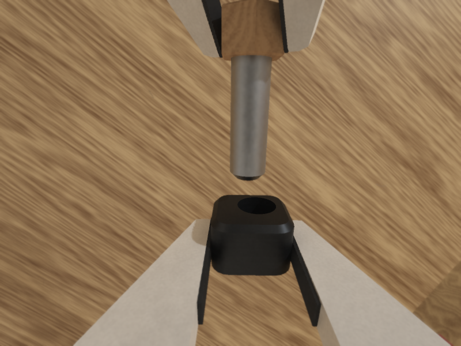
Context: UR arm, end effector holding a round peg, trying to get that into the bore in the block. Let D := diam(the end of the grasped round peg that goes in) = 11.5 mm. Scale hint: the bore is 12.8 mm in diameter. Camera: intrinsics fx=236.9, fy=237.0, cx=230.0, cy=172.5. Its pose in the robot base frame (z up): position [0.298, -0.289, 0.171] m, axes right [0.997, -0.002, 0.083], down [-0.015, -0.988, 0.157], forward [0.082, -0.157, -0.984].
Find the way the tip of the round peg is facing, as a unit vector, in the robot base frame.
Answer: [0.00, -0.99, -0.16]
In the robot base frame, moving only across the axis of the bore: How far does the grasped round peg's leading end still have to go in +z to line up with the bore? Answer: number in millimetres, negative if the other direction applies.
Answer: 2.3
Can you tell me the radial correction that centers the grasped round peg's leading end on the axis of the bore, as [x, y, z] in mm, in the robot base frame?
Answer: [3.1, -0.4, 2.3]
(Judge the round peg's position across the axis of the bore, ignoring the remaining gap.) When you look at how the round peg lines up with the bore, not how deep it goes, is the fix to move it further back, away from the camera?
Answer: No
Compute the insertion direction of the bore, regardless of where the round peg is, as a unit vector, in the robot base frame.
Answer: [0.00, -0.99, -0.16]
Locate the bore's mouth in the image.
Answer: [256, 205]
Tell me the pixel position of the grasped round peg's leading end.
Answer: [247, 176]
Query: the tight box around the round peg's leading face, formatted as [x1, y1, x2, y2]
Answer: [236, 173, 258, 180]
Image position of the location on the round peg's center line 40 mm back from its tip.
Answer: [252, 39]
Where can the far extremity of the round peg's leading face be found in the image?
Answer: [247, 173]
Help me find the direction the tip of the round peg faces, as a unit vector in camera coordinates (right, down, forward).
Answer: [-0.01, 0.95, 0.31]
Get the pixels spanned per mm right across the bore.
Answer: 3.0
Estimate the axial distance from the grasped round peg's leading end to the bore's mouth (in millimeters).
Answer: 9.2 mm
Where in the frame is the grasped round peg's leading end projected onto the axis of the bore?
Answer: [257, 179]
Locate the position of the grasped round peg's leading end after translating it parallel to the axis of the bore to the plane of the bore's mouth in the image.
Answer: [246, 202]
